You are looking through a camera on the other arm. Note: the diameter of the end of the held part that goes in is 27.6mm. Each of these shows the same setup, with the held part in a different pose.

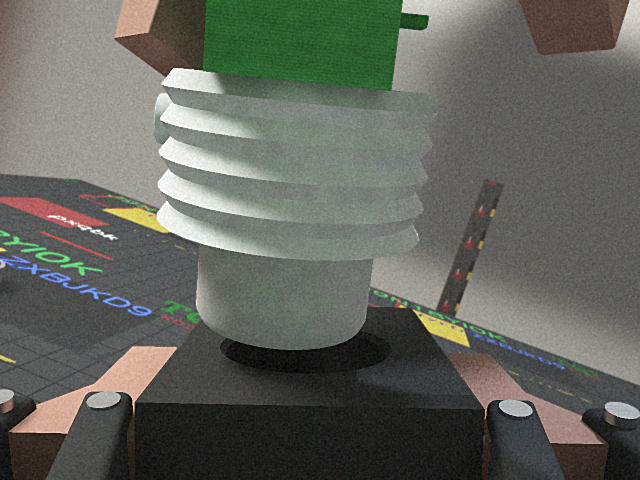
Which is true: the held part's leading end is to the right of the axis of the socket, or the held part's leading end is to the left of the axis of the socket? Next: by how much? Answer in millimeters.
Left, 4.3 mm
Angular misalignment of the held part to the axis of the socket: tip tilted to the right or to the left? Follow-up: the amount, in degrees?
Left, 4.2 degrees
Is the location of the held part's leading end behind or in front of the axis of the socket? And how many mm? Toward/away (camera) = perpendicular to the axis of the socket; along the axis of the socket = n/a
In front, 5.6 mm
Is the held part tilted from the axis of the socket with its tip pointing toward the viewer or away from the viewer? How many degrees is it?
Away, 8.7 degrees
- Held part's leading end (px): [281, 314]
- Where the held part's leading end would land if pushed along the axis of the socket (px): [280, 354]

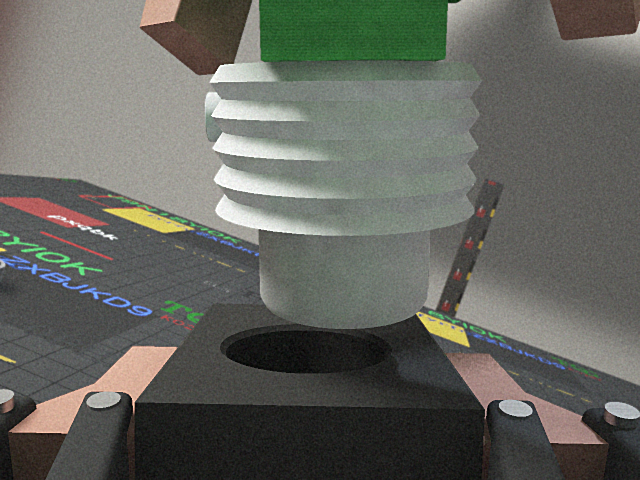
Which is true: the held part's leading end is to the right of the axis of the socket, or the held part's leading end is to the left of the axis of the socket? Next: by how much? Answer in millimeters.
Right, 6.2 mm
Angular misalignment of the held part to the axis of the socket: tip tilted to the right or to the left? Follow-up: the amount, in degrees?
Right, 1.4 degrees
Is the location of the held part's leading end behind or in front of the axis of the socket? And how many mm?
In front, 3.9 mm
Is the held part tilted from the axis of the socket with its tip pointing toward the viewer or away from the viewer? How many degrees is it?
Away, 8.0 degrees
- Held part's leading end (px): [343, 298]
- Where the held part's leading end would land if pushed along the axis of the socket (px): [341, 353]

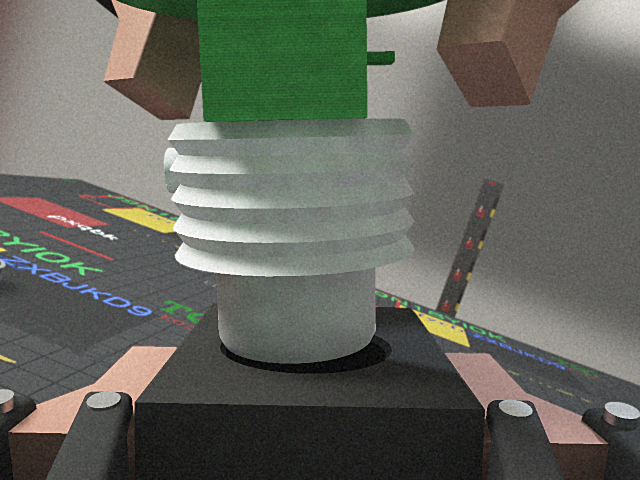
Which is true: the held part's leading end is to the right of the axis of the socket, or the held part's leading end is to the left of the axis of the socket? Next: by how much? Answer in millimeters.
Left, 1.5 mm
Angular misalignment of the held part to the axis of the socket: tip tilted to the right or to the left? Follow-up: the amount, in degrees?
Right, 2.7 degrees
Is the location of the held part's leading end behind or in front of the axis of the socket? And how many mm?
Behind, 1.9 mm
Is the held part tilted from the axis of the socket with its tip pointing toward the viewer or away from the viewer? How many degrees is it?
Away, 3.9 degrees
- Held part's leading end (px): [298, 335]
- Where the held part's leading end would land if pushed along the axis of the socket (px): [297, 342]

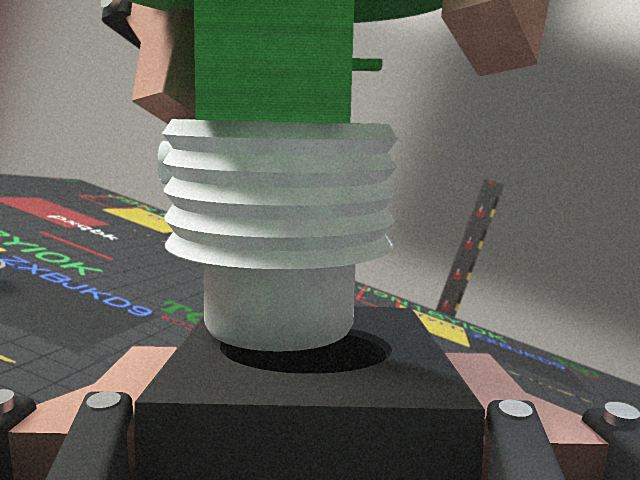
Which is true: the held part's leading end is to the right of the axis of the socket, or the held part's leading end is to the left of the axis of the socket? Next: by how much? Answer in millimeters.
Left, 4.9 mm
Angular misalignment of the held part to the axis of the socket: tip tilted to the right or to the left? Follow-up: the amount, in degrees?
Right, 0.2 degrees
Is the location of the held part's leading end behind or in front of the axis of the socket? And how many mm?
Behind, 7.5 mm
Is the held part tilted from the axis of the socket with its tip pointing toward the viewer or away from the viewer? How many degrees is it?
Away, 4.9 degrees
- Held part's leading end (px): [279, 324]
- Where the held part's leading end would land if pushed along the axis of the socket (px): [279, 333]

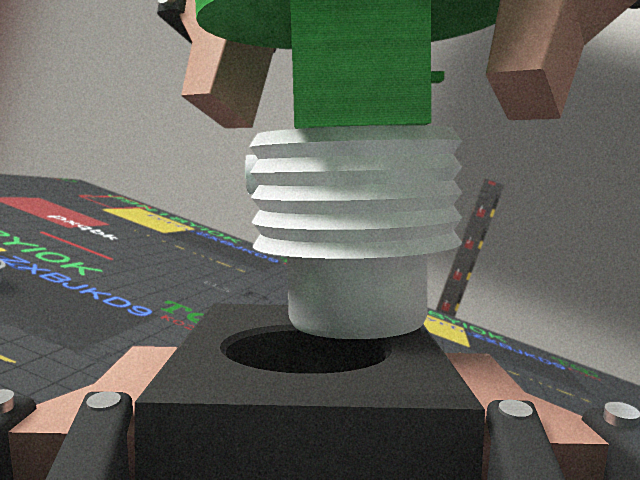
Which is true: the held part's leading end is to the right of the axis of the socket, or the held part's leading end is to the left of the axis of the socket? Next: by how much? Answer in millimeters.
Right, 9.5 mm
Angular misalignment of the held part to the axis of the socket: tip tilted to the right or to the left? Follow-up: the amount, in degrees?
Right, 2.8 degrees
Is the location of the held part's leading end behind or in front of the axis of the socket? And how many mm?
Behind, 16.0 mm
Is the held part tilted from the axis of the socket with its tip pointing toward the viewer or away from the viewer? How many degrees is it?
Away, 0.9 degrees
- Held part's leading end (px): [357, 320]
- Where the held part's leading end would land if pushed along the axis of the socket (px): [357, 324]

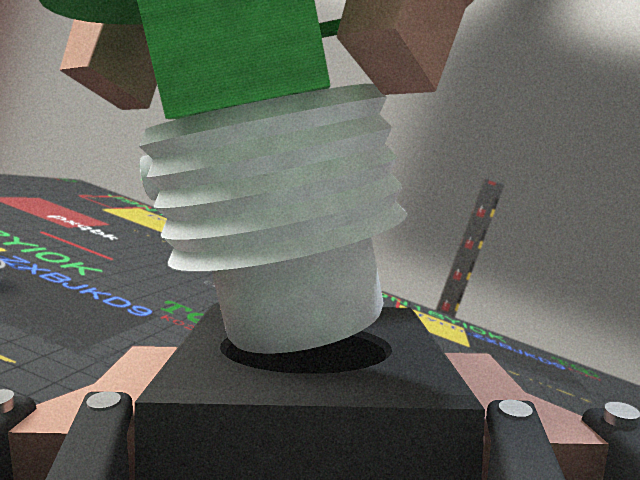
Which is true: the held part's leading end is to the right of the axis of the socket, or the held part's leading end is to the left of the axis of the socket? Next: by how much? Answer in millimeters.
0.0 mm
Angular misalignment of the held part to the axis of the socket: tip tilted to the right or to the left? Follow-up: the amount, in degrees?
Right, 12.6 degrees
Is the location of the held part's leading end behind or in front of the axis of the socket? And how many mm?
Behind, 0.1 mm
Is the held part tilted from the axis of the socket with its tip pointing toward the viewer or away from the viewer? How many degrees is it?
Away, 4.3 degrees
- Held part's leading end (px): [306, 322]
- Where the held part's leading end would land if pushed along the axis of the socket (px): [305, 345]

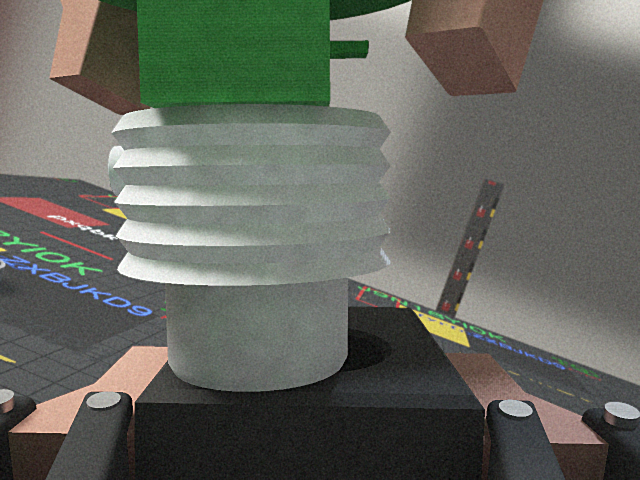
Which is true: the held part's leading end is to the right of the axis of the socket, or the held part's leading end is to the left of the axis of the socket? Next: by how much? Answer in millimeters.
Left, 7.7 mm
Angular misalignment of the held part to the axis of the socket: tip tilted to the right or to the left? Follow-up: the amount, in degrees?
Right, 1.9 degrees
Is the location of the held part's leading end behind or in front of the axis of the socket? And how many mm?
In front, 11.0 mm
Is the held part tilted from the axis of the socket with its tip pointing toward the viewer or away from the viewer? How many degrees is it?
Toward, 0.2 degrees
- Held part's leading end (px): [259, 361]
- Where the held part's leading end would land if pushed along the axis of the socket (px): [259, 365]

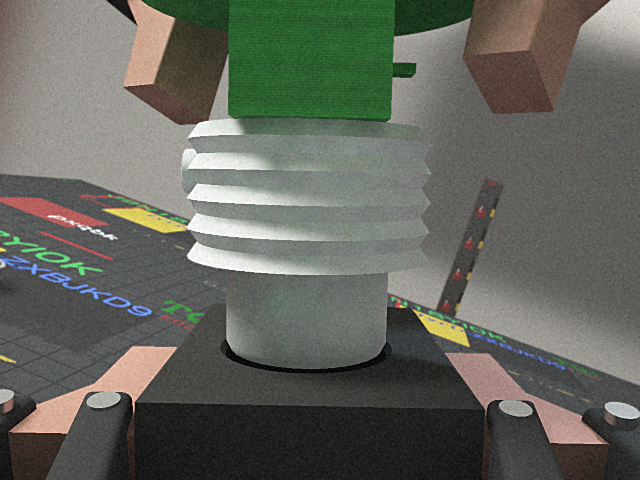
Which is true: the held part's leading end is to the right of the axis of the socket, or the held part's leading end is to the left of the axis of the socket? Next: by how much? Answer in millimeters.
0.0 mm
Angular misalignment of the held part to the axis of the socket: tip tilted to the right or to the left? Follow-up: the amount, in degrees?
0.0 degrees
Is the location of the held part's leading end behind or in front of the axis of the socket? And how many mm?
0.0 mm
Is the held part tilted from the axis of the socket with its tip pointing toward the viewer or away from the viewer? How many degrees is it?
0.0 degrees
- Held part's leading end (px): [306, 344]
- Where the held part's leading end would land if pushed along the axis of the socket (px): [306, 345]
